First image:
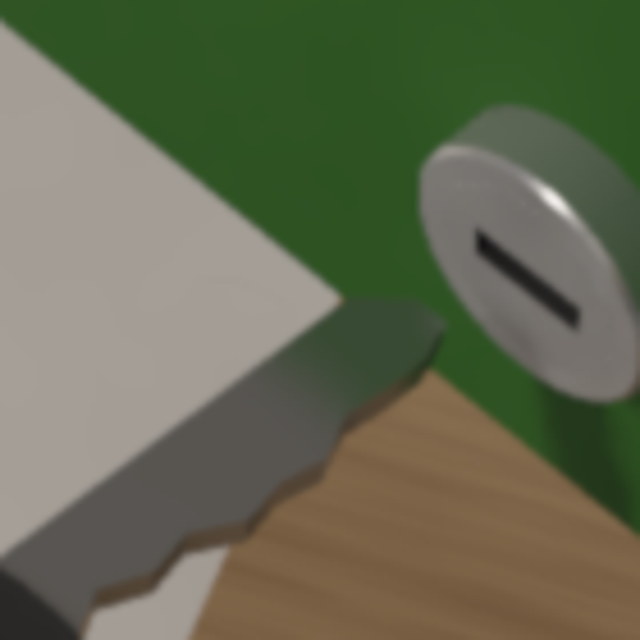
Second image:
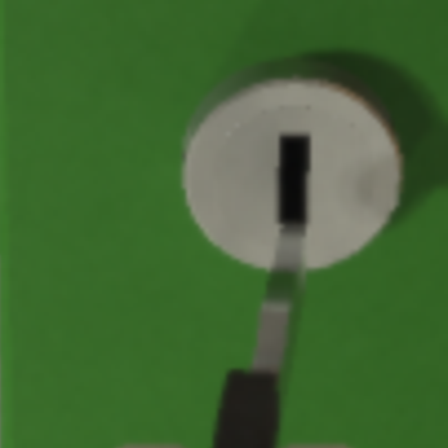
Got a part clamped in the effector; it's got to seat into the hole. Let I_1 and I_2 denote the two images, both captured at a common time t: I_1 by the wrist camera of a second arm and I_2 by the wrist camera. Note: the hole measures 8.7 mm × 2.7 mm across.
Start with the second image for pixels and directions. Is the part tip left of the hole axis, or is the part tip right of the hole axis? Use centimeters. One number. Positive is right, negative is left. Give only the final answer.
0.0
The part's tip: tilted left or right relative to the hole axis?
right
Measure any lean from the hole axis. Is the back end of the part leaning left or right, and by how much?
Left, 9°
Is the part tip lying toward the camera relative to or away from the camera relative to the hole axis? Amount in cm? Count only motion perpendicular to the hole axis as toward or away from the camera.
away, 0.2 cm
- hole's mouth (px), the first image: [527, 280]
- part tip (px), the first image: [428, 322]
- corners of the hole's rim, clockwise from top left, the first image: [476, 226], [581, 308], [578, 334], [475, 252]
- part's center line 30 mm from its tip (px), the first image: [75, 590]
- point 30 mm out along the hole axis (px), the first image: [176, 583]
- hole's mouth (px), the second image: [293, 178]
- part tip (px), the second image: [296, 235]
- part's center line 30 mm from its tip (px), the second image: [259, 423]
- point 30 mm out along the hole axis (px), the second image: [318, 359]
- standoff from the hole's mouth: 0.7 cm
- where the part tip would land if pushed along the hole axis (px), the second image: [291, 199]
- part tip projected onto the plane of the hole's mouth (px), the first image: [502, 259]
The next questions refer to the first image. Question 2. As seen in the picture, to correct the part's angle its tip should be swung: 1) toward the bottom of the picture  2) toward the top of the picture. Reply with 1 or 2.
2
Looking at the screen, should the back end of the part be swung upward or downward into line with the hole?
downward
